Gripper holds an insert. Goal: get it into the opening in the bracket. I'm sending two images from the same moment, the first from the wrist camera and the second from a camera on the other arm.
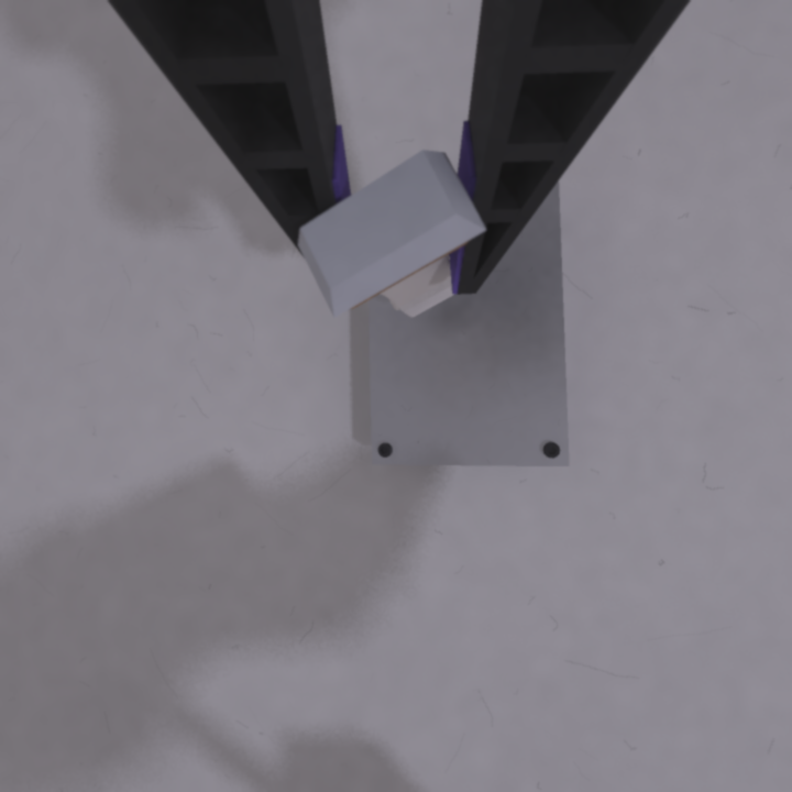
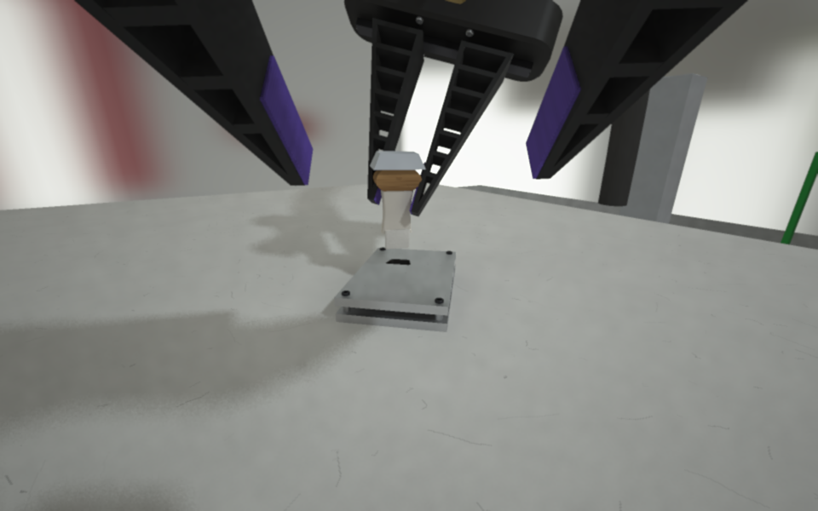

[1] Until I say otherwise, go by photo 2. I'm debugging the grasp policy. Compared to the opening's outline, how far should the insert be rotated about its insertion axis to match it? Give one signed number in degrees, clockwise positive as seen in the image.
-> 25°
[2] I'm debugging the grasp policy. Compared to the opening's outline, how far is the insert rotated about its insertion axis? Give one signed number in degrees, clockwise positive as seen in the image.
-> -25°
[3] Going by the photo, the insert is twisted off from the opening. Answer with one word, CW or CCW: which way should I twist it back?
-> CW
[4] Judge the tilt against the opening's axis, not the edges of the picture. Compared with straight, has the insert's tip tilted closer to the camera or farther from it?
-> Farther from the camera.
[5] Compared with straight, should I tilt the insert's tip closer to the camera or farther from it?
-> Closer to the camera.
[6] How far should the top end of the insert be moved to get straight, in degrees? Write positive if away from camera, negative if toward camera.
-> +5°
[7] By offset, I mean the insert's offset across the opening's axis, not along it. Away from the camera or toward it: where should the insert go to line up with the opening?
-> Away from it
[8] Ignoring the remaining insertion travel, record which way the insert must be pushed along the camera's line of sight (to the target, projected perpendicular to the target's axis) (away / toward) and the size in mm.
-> Away, 10.4 mm
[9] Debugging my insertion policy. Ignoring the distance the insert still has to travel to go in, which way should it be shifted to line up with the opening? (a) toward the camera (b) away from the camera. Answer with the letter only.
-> b
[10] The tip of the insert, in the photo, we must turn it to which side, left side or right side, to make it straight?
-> right
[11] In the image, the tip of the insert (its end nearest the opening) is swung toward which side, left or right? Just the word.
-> left
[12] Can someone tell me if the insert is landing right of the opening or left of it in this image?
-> It's landing left of it.
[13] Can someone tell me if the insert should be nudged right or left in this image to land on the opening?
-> It should be nudged right.
